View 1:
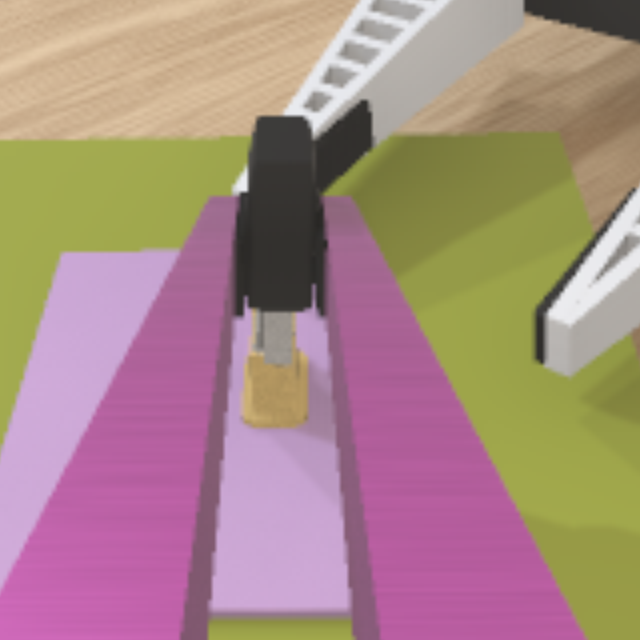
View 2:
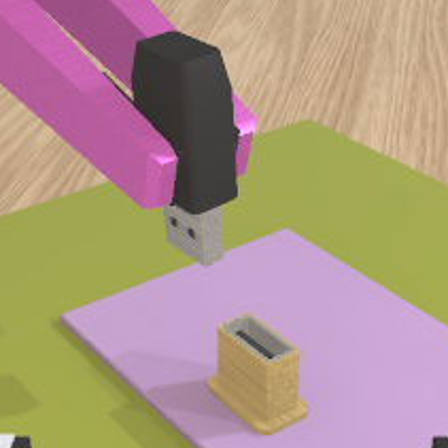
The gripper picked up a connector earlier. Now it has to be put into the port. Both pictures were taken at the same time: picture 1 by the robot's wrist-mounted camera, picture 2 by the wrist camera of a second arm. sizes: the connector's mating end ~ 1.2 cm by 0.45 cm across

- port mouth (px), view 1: (273, 327)

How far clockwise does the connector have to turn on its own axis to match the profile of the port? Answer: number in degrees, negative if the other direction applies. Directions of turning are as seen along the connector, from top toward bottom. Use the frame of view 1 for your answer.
1
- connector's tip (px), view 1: (277, 340)
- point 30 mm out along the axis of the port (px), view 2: (261, 185)
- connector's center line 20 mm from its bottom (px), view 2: (186, 149)
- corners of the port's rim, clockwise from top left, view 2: (226, 326), (247, 317), (290, 349), (269, 359)

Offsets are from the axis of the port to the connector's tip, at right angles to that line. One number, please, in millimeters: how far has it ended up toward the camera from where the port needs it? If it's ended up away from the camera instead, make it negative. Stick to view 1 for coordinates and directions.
+17.0 mm

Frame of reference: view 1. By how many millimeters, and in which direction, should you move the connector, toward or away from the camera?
17.0 mm away from the camera
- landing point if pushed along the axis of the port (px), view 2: (196, 299)
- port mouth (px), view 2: (258, 338)

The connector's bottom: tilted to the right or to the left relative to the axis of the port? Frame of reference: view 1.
left

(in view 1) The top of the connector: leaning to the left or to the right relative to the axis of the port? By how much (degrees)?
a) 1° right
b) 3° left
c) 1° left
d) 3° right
d

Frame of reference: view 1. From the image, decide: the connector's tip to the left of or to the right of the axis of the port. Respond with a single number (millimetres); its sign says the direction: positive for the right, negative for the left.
0.6

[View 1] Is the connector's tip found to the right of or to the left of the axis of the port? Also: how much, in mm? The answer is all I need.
0.6 mm right
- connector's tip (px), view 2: (195, 250)
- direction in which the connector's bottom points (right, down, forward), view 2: [0.05, 0.78, 0.63]
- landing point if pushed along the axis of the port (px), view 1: (279, 392)
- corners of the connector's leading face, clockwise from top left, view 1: (263, 316), (291, 317), (292, 366), (263, 365)

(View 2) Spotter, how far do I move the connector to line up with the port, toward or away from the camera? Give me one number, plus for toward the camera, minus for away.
+12.7 mm
